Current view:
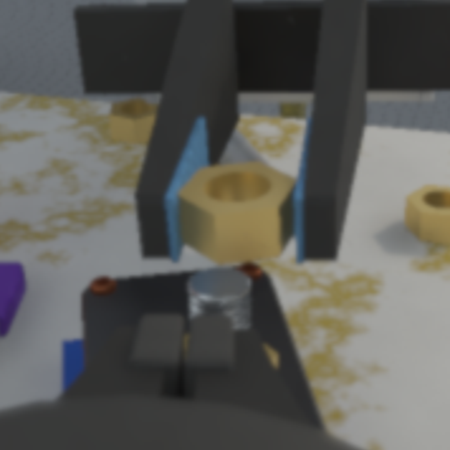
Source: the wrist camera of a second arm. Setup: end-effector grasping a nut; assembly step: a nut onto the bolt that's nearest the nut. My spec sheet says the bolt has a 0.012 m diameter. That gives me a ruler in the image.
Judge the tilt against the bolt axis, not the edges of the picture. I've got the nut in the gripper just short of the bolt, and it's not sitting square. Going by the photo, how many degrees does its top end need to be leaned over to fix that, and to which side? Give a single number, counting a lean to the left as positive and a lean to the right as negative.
-2°

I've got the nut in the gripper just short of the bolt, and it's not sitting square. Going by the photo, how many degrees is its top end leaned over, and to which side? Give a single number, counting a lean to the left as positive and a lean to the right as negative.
2°

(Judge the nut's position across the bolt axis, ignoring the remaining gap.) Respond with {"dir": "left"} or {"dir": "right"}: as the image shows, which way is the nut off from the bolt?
{"dir": "right"}

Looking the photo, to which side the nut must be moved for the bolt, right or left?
Left

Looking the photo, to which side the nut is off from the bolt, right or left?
Right
